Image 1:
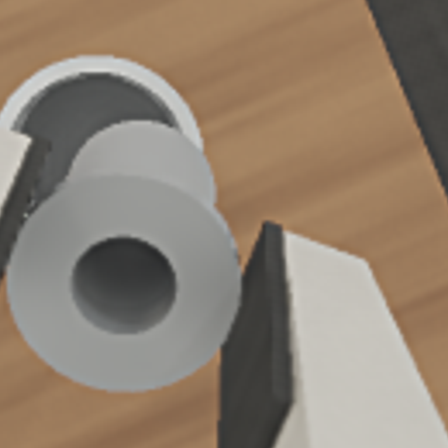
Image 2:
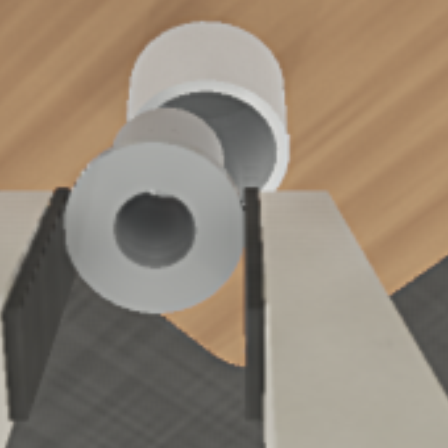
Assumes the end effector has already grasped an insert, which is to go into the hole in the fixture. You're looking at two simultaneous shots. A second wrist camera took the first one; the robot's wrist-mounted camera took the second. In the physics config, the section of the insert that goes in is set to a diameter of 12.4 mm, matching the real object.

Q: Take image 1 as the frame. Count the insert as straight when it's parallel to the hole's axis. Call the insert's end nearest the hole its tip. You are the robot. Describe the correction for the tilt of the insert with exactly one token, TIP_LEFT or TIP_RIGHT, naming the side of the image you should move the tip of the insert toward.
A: TIP_LEFT

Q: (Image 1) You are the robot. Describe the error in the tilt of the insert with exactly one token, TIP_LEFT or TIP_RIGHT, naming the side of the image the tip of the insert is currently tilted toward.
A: TIP_RIGHT

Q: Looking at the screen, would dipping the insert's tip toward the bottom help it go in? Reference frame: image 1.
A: Yes

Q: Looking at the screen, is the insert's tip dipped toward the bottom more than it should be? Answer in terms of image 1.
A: No

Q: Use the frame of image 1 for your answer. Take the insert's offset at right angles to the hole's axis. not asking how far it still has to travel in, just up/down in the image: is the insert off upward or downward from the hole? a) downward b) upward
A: a

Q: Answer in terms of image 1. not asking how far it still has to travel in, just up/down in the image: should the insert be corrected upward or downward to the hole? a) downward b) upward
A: b
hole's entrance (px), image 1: [96, 164]
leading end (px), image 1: [141, 191]
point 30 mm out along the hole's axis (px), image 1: [95, 181]
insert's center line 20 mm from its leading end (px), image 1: [125, 279]
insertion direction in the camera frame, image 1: [-0.09, -0.11, 0.99]
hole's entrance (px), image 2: [206, 153]
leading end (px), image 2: [167, 163]
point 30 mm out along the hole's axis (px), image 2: [204, 330]
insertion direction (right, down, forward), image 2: [-0.01, -0.61, 0.79]
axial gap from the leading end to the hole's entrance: 3.1 mm
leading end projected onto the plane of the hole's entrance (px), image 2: [167, 148]
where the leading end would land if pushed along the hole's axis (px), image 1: [140, 189]
